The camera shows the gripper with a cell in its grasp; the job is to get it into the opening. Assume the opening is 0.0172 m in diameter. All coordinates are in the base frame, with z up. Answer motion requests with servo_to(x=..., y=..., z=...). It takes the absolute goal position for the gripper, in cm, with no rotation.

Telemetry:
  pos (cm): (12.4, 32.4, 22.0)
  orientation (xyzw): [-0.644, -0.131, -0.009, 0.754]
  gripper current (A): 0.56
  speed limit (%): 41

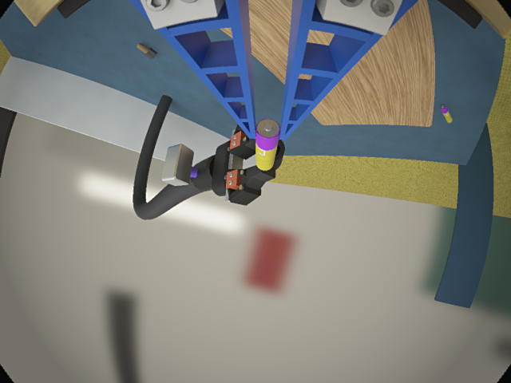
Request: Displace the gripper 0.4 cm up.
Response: servo_to(x=12.4, y=32.4, z=22.4)
